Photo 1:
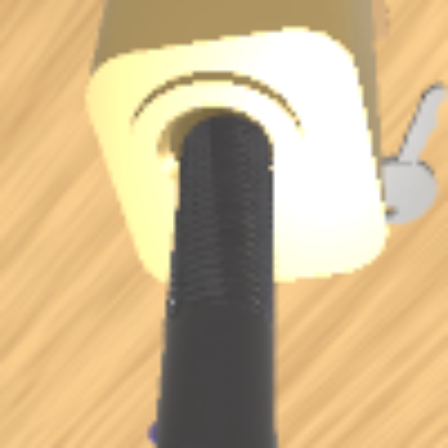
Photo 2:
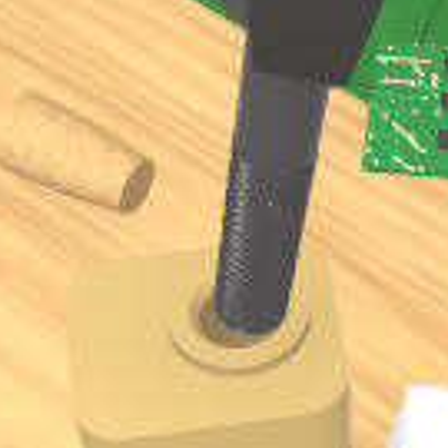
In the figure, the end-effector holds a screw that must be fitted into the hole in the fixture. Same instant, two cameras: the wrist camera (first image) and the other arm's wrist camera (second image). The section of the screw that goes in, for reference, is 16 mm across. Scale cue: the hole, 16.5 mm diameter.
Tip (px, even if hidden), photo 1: x=226, y=152
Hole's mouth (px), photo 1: x=215, y=151
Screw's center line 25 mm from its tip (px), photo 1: x=223, y=234
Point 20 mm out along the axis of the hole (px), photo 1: x=208, y=229
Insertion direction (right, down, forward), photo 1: [0.07, -0.55, 0.83]
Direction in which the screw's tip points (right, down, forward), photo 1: [0.05, -0.41, 0.91]
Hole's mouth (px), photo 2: x=237, y=309
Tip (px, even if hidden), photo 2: x=250, y=306
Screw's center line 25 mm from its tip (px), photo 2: x=261, y=232
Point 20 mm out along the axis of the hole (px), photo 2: x=230, y=248
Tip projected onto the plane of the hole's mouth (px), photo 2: x=251, y=317
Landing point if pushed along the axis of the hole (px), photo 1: x=227, y=138
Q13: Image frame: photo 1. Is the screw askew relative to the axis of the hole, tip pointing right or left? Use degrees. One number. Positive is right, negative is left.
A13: -1.1
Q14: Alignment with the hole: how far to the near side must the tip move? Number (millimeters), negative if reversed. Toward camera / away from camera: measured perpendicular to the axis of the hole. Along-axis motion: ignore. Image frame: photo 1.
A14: -3
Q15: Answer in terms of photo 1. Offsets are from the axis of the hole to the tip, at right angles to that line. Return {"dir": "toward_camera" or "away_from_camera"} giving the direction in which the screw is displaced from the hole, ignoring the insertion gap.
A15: {"dir": "toward_camera"}
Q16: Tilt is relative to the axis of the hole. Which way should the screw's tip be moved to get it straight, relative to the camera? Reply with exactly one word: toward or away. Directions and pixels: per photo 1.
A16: toward
